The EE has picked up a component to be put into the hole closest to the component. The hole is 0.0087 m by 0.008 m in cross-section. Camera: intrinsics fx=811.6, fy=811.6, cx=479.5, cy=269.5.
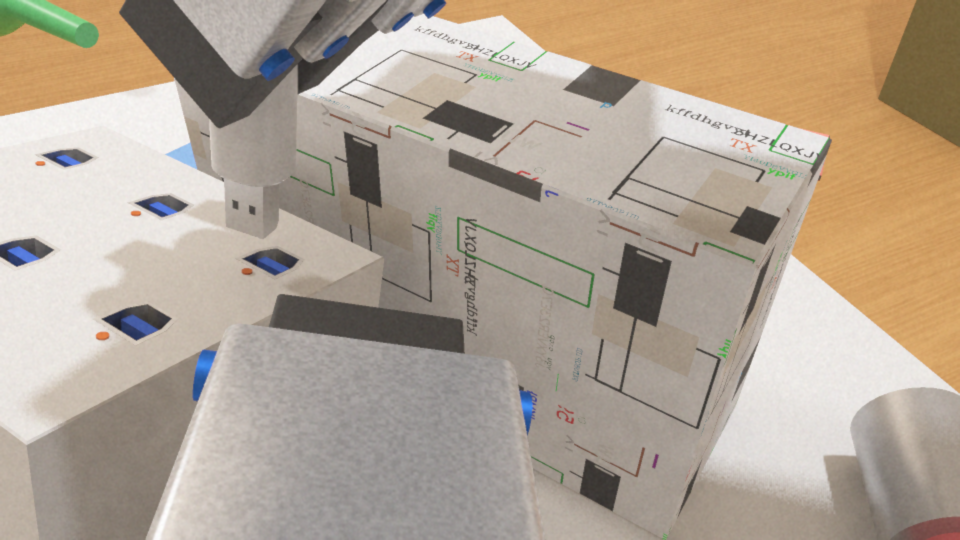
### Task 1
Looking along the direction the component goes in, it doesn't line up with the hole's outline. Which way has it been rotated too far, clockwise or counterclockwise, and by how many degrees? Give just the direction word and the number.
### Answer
counterclockwise 13

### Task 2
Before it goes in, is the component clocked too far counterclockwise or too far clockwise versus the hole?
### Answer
counterclockwise

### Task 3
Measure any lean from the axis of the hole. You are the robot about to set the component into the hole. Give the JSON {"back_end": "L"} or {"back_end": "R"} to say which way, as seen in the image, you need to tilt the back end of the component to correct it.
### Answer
{"back_end": "R"}

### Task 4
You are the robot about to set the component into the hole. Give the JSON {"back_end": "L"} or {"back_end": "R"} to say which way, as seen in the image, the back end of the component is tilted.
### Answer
{"back_end": "L"}

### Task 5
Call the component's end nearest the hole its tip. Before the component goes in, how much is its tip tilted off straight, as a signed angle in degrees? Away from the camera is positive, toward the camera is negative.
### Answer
+5°

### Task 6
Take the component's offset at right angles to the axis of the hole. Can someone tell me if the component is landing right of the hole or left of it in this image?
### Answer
It's landing left of it.
